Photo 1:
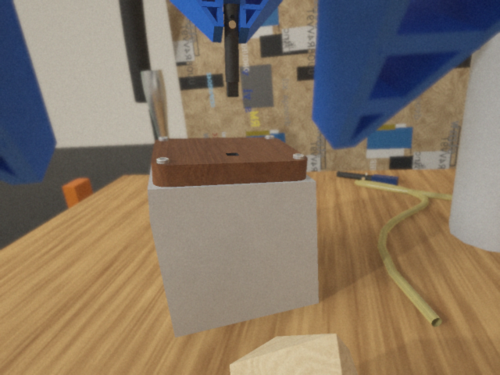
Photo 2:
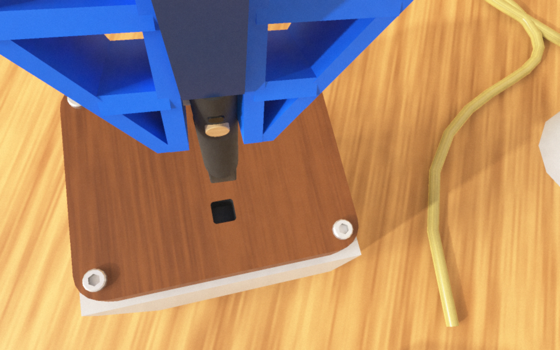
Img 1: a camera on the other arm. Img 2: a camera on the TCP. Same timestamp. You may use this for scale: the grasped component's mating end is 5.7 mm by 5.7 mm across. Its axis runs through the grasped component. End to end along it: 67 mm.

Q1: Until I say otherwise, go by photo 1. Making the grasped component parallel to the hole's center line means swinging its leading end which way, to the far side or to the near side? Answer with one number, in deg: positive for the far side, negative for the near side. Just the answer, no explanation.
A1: -1
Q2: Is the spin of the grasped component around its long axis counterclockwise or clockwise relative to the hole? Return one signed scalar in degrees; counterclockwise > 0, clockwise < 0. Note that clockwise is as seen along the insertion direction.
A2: -3
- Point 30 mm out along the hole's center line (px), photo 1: (233, 95)
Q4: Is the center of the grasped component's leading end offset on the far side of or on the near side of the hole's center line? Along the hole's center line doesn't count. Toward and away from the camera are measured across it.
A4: Far side
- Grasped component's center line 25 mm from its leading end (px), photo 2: (216, 121)
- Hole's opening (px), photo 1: (232, 154)
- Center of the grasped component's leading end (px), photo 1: (232, 96)
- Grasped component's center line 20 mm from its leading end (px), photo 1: (231, 54)
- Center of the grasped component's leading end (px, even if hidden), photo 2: (222, 170)
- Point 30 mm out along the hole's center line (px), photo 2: (223, 179)
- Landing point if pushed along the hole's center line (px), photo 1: (232, 153)
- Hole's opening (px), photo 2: (223, 211)
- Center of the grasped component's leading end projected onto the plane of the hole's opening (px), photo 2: (222, 203)
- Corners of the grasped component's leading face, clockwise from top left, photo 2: (209, 160), (232, 158), (235, 179), (211, 182)
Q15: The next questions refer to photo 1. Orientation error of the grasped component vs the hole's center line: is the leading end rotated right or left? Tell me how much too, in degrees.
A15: Right, 2°
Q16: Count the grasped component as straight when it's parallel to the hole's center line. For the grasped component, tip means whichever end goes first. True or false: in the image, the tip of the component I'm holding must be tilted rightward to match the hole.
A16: False
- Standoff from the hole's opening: 29.1 mm
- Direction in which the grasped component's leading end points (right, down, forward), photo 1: [0.01, 0.94, 0.34]
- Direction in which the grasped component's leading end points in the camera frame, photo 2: [-0.09, 0.30, 0.95]
